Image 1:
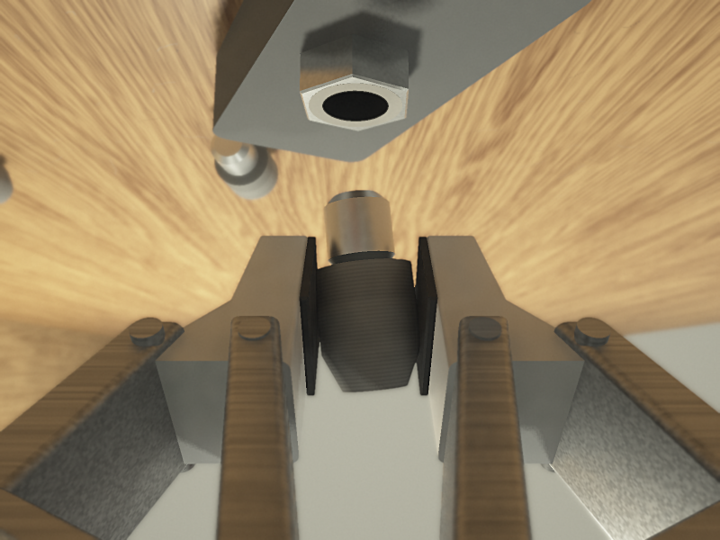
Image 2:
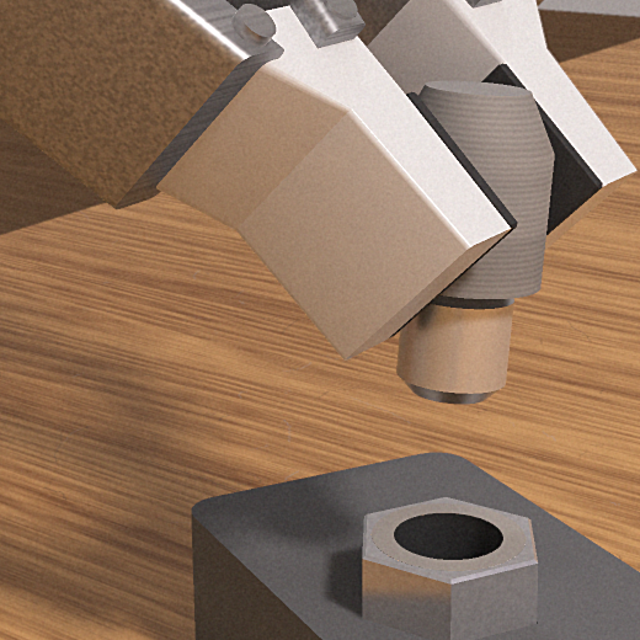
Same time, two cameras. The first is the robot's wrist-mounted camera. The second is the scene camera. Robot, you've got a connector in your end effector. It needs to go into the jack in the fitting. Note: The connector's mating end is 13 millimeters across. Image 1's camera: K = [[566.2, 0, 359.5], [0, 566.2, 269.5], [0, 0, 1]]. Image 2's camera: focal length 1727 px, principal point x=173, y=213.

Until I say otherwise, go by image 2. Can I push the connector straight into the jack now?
No. Swing the connector's back end 4.7° to the left and 3.9° toward the viewer, pivoting on its tip. Then slide it straight in.

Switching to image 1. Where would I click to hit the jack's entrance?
x=355, y=106

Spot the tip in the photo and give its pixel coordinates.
x=355, y=196

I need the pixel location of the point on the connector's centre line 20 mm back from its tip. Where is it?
x=365, y=299

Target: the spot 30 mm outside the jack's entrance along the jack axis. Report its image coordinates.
x=355, y=253

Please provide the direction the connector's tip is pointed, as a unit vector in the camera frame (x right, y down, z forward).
[-0.10, -0.98, 0.14]

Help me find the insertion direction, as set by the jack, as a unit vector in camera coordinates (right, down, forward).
[0.00, -0.98, 0.18]

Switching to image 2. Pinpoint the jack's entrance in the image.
x=448, y=536

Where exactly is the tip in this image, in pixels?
x=449, y=392

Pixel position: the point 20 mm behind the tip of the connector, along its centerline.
x=464, y=229

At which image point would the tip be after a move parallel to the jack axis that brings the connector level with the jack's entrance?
x=448, y=536

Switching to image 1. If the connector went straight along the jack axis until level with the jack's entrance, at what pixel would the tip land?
x=355, y=106
